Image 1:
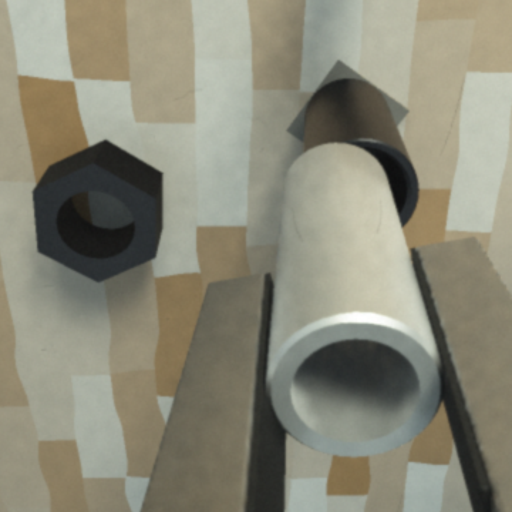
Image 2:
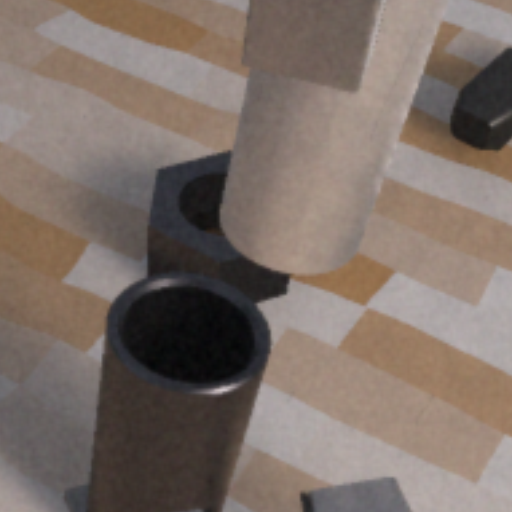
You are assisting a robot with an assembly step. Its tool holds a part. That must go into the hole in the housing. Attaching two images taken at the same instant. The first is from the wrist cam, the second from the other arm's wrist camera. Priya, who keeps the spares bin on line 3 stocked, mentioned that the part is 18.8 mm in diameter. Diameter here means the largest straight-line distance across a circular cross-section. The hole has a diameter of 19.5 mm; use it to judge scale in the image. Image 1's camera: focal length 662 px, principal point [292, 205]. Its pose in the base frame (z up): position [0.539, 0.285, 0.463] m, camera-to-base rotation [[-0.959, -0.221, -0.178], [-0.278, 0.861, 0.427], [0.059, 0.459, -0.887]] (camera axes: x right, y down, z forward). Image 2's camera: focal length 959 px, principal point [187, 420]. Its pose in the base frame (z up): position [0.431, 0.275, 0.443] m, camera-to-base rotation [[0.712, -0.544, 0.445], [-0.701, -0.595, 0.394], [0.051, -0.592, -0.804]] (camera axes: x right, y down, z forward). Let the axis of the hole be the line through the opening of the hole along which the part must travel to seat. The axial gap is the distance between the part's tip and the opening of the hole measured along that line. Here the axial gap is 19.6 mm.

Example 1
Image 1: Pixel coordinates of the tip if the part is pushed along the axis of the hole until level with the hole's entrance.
[331, 155]
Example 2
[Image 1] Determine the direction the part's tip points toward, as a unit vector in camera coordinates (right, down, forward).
[0.02, -0.41, 0.91]
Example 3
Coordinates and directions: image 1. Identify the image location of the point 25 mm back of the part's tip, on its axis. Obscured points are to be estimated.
[342, 262]
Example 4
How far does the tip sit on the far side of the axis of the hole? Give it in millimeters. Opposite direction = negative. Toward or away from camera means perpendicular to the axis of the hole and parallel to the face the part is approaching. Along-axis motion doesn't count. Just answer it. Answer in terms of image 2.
3
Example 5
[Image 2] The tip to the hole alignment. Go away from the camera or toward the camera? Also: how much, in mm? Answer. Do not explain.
3 mm toward
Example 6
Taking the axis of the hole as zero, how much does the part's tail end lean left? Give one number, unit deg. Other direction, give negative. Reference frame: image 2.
0
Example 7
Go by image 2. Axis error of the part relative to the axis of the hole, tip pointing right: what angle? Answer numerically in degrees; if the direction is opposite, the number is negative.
0
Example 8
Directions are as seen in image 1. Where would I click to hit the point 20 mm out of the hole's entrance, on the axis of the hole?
[369, 238]
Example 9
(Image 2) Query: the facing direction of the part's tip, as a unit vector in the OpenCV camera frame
[-0.14, 0.62, 0.77]
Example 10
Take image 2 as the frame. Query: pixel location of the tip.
[290, 225]
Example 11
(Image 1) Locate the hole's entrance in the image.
[361, 194]
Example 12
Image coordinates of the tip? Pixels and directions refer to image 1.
[335, 193]
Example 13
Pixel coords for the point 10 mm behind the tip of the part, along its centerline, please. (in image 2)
[308, 162]
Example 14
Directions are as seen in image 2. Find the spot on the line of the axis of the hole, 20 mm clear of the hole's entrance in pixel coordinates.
[211, 220]
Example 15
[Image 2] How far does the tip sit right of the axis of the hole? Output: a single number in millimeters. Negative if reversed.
10
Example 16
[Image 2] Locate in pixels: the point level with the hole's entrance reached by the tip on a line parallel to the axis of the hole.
[261, 328]
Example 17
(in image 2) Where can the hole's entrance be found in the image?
[189, 328]
